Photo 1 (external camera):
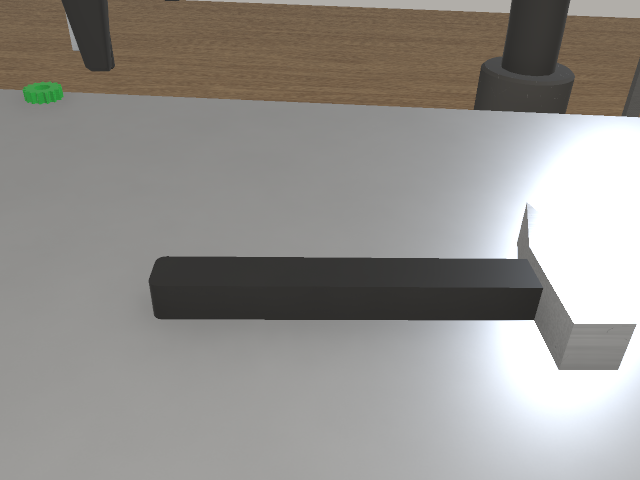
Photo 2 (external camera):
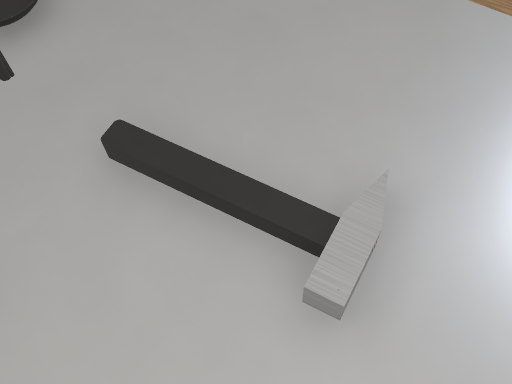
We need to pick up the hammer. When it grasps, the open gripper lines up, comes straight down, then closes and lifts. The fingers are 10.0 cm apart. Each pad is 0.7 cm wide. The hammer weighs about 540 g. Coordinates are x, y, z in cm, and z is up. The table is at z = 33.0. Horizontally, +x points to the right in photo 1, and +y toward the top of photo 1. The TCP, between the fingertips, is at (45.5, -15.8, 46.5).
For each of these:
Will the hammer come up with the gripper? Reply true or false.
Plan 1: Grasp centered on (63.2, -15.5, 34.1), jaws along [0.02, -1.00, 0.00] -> true
